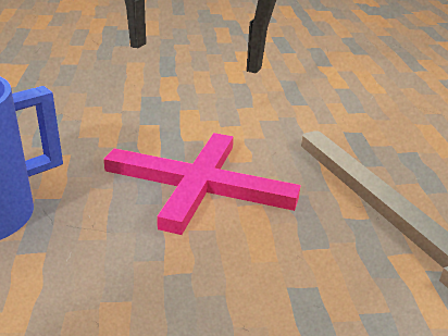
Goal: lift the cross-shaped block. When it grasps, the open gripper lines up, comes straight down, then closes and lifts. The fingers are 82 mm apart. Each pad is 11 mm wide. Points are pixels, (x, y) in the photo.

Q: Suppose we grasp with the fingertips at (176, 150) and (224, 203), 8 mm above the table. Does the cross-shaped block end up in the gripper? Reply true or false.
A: true
